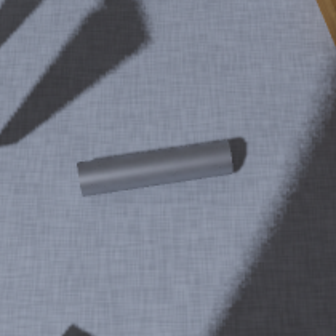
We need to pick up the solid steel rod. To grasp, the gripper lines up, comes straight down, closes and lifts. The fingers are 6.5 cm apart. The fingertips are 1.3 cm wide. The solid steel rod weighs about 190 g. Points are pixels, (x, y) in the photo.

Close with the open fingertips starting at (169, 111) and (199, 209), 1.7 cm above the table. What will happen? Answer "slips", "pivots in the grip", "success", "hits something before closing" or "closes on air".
slips
